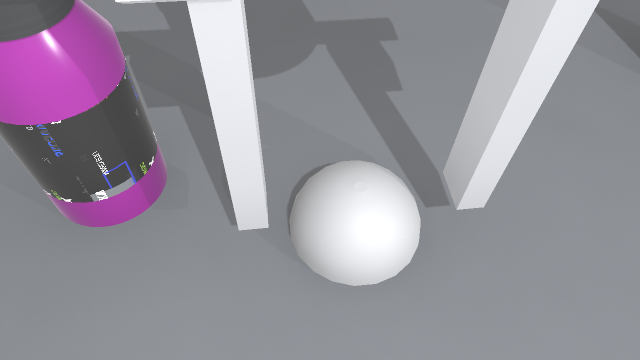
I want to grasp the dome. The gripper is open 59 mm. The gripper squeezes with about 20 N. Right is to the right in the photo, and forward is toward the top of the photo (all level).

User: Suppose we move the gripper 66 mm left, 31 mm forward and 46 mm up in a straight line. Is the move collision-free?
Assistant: No
